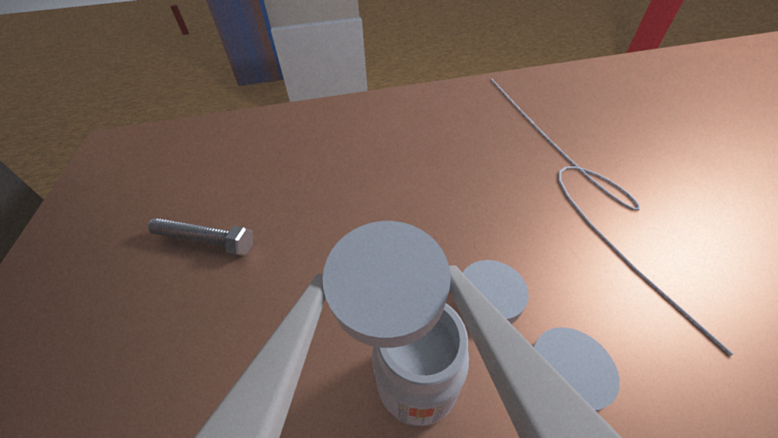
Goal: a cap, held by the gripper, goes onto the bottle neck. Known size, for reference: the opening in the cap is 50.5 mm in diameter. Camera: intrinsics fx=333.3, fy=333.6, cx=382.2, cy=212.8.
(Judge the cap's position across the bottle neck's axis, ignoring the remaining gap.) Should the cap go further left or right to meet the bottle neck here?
right

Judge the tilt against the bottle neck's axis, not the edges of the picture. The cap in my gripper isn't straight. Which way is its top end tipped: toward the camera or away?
Toward the camera.

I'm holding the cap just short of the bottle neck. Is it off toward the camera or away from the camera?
It's off away from the camera.

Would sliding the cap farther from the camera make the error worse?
Yes

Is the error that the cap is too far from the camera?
Yes
